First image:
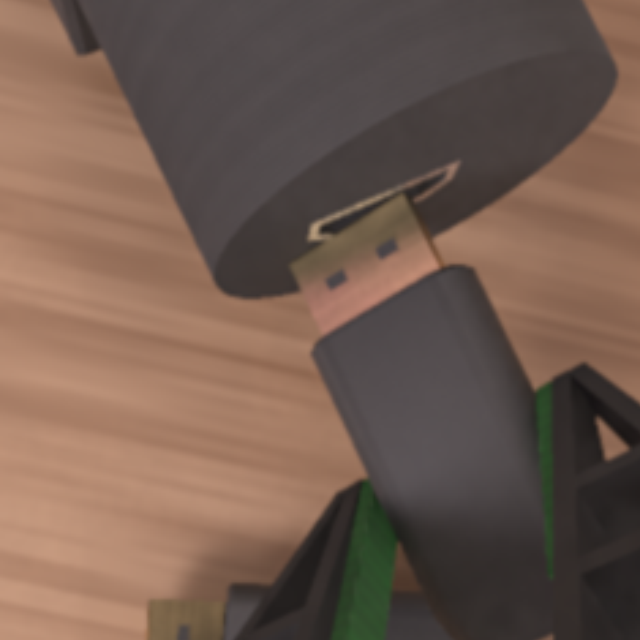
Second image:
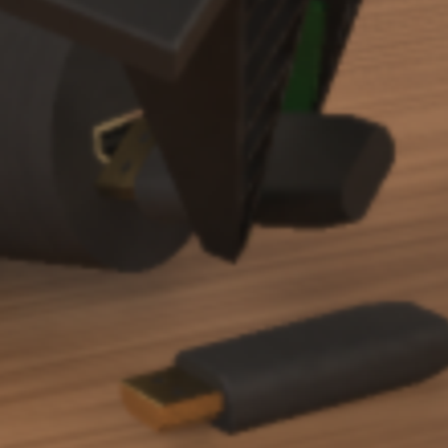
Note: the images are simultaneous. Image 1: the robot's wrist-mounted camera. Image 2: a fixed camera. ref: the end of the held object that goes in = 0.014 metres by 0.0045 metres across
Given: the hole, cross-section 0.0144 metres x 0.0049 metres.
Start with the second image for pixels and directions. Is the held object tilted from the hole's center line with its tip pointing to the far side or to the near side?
far side
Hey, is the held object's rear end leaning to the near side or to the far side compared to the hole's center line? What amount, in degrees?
near side, 1.7°
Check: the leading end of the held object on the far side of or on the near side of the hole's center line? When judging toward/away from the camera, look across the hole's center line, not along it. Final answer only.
near side
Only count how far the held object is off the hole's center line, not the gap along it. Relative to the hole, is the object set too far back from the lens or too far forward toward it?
Too far forward toward the lens, 2.0 mm.
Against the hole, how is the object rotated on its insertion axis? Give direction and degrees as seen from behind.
Anticlockwise 31.1°
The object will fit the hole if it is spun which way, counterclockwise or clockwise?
clockwise
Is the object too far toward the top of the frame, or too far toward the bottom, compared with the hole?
Too far toward the bottom
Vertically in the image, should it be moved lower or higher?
Higher
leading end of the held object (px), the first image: (352, 230)
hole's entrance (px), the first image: (381, 205)
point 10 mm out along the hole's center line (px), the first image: (425, 293)
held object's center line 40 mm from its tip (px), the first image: (522, 584)
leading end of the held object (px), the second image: (120, 161)
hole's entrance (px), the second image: (128, 136)
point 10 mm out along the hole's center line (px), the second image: (181, 140)
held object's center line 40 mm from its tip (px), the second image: (337, 171)
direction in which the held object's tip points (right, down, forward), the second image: [-0.82, -0.04, 0.57]
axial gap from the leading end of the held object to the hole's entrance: 0.2 mm
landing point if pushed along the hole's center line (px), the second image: (118, 161)
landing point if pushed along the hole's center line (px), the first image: (351, 228)
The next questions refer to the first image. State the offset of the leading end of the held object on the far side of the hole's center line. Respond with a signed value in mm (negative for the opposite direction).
2.2
